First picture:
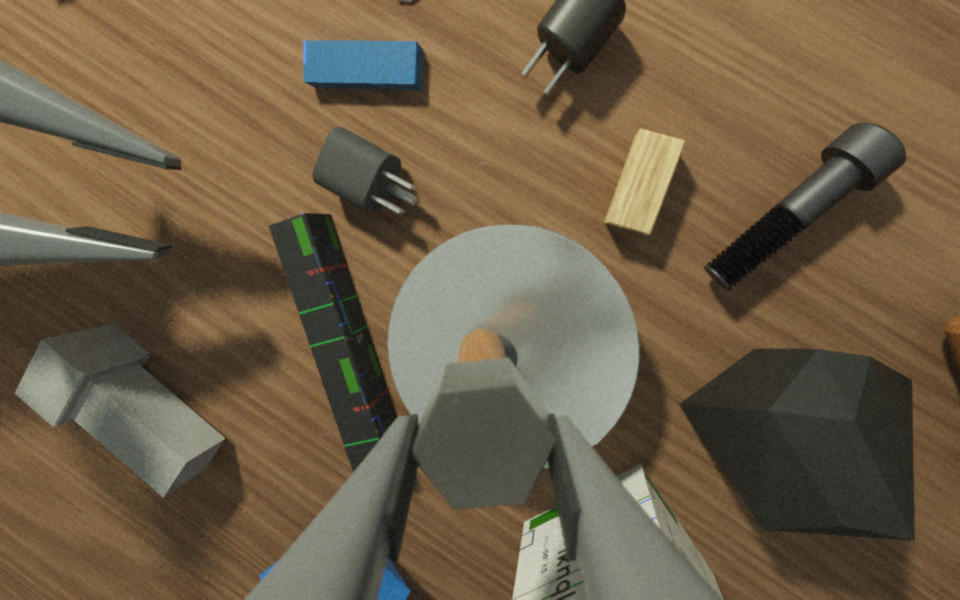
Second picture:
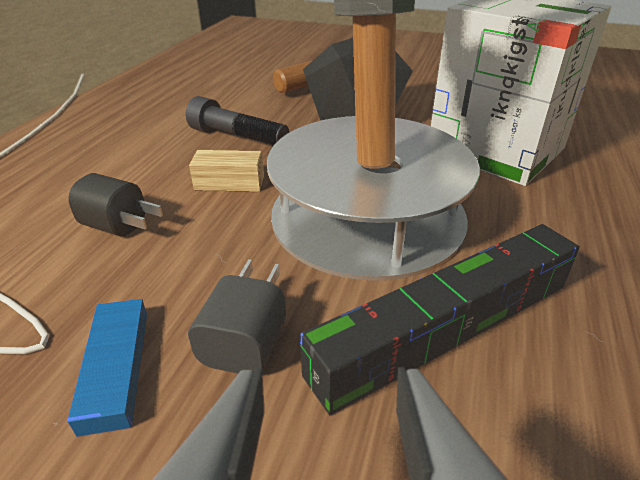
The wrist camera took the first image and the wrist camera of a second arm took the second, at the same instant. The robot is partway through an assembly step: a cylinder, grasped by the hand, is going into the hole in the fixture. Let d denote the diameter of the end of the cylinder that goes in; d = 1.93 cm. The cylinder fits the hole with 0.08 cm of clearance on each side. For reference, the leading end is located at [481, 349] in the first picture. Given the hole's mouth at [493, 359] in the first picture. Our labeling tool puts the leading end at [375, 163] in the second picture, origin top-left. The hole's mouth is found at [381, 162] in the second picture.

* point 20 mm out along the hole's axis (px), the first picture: [485, 373]
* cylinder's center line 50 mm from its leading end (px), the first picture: [482, 388]
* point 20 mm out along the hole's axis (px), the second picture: [384, 126]
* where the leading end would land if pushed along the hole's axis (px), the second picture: [375, 168]
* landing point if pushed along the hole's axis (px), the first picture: [482, 348]
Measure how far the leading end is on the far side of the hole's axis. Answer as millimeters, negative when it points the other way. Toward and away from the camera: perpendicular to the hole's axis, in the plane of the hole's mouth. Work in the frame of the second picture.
-6
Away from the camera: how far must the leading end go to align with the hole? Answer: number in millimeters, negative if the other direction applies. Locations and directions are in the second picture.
6
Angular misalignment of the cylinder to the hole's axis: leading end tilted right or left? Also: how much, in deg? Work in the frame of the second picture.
right, 4.6°
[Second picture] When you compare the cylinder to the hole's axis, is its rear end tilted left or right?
left
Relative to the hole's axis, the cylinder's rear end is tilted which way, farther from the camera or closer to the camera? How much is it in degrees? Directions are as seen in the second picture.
farther, 10.1°
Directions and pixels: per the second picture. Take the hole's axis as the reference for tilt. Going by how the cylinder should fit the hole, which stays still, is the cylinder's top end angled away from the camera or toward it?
The top end is angled 10.1 degrees away from the camera.
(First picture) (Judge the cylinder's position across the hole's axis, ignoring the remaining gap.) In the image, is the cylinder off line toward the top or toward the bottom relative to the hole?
Toward the top
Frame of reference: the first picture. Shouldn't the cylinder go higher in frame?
No
